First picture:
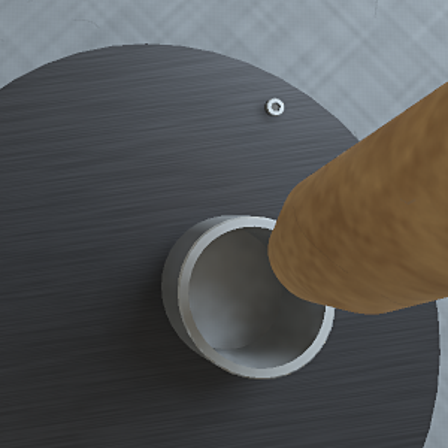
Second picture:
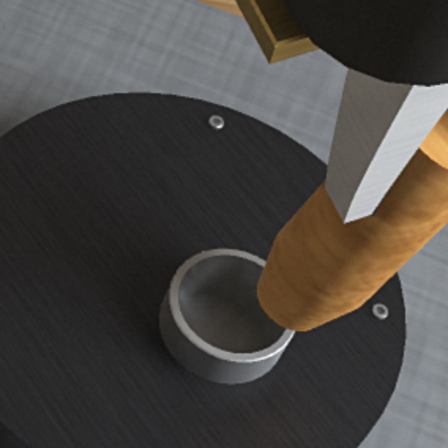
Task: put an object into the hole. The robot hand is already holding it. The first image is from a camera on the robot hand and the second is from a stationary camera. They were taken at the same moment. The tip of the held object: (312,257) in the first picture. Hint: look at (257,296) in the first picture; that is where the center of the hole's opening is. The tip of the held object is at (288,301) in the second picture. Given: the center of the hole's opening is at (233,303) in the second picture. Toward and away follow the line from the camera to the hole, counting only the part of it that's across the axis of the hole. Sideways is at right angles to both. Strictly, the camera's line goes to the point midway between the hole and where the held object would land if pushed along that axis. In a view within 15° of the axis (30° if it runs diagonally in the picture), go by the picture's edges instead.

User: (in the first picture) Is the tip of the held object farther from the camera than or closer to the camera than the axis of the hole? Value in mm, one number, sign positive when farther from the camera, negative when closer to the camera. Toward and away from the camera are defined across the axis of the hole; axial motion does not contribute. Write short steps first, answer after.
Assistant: The first picture: tip at (312,257), hole at (257,296)
The second picture: tip at (288,301), hole at (233,303)
Let g be the gap along the axis, d the offset away from the first picture's camera, and s the offset downward in the first picture
s ≈ -10.5 mm
In the first picture it looks 8.7 mm out along the axis: 0.39 g + 0.92 d + 0.07 s = 8.7
In the second picture it looks 6.9 mm out along the axis: 0.55 g - 0.62 d - 0.56 s = 6.9
Solving: g = 9.1 mm, d = 6.4 mm
=> 6.4
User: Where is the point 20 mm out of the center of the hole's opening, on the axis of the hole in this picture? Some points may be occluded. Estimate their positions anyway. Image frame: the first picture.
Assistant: (299,309)
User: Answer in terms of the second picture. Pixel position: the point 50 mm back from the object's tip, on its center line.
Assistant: (397,187)
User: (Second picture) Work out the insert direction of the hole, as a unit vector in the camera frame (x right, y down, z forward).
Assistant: [-0.07, 0.54, 0.84]
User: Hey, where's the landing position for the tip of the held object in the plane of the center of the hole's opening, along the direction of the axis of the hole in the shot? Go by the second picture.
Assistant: (278,318)
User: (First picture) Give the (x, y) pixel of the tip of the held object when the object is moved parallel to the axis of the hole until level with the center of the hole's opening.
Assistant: (291,255)
